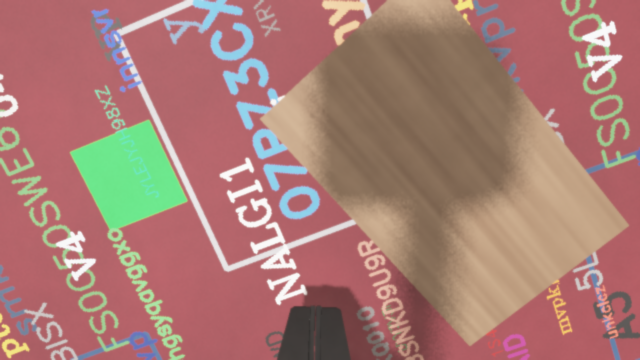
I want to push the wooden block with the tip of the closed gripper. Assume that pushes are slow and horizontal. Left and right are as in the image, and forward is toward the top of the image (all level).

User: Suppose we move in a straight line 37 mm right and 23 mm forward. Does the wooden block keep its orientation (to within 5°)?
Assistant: No.
